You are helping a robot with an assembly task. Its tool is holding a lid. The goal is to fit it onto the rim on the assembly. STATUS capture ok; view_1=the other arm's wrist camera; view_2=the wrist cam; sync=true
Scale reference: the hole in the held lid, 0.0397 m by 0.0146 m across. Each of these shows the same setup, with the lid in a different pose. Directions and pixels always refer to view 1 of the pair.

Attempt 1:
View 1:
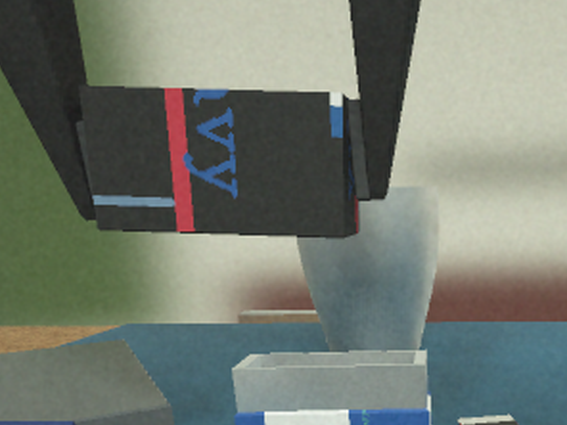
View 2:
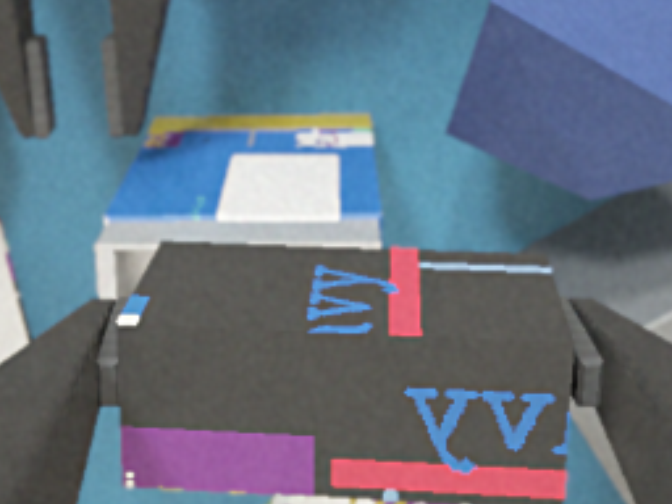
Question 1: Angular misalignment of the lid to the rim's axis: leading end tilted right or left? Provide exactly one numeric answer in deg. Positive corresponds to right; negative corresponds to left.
-3

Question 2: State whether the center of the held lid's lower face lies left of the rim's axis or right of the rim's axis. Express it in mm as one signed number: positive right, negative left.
-15.8

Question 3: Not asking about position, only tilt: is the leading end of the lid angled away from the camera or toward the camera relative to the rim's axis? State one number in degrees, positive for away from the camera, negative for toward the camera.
+1

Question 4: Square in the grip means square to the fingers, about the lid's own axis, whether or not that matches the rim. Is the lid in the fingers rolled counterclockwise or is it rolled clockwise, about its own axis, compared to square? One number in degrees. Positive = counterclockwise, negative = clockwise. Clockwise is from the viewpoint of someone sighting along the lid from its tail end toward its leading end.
0

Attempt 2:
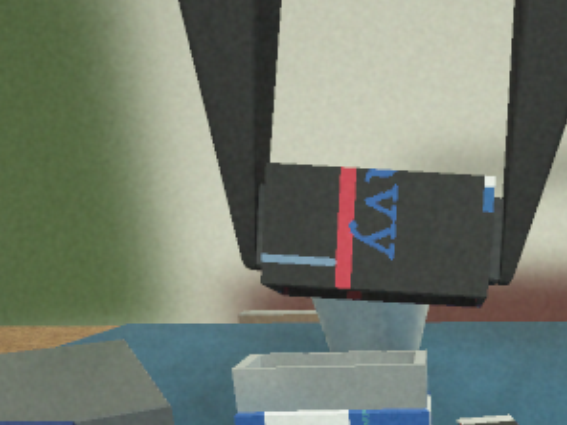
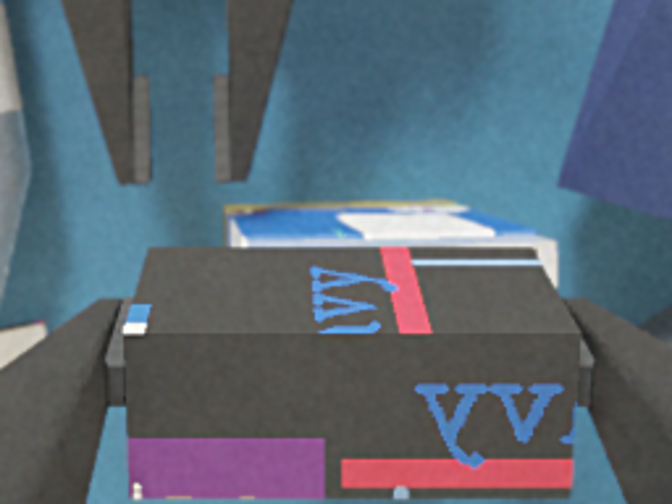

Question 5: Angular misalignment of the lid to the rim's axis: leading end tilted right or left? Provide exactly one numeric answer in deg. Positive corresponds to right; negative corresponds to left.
-7

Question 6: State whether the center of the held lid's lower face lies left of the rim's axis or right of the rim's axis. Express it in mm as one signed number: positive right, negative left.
+9.8

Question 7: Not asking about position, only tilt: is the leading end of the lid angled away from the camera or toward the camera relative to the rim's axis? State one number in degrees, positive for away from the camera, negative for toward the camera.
-14

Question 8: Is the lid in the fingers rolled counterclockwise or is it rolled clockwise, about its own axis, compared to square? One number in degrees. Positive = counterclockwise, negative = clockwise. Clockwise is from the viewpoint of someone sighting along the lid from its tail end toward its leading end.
0
